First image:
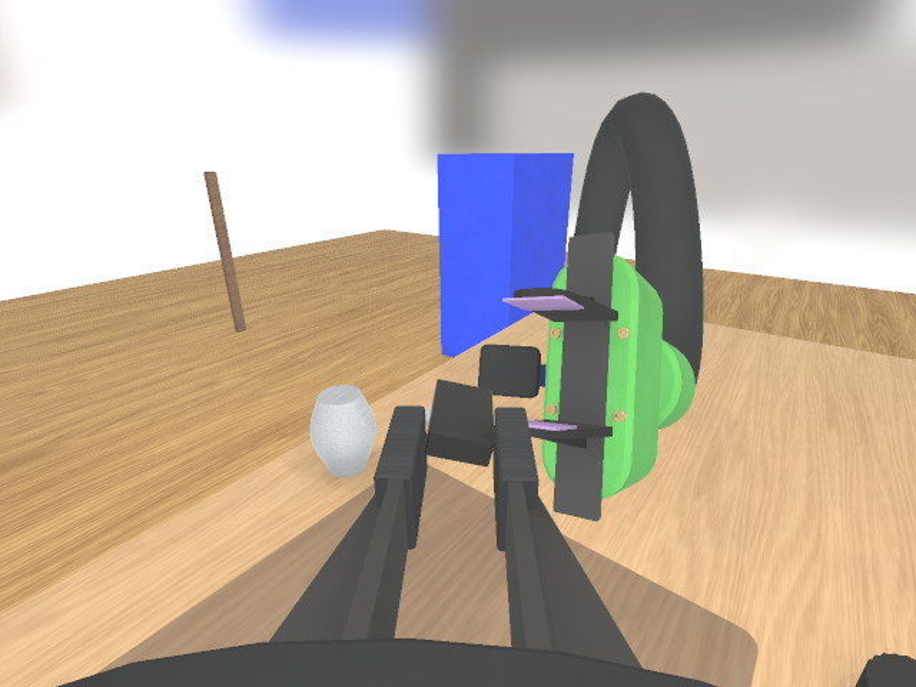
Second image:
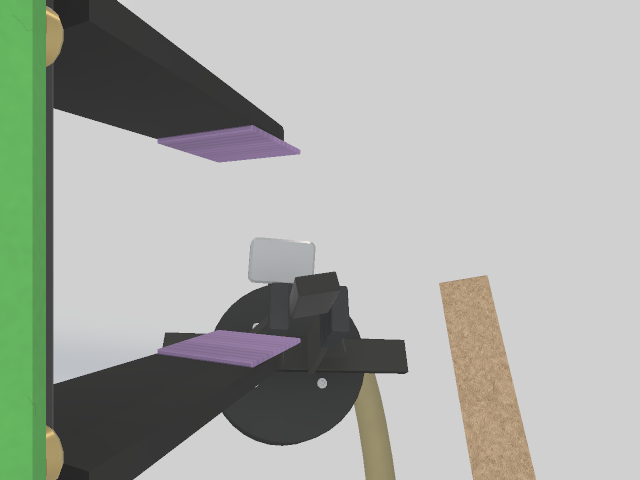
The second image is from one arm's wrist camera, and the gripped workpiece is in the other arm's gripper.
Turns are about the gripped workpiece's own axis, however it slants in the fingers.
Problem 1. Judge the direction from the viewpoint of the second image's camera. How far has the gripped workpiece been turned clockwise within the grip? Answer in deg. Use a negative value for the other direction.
-12
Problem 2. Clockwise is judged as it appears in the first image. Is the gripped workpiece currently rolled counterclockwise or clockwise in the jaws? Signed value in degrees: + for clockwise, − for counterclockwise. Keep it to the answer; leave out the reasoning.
12
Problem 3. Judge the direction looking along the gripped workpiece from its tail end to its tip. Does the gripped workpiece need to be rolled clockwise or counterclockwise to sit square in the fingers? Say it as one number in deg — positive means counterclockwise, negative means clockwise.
12
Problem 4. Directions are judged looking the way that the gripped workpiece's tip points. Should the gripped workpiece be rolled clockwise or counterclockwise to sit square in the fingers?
Counterclockwise
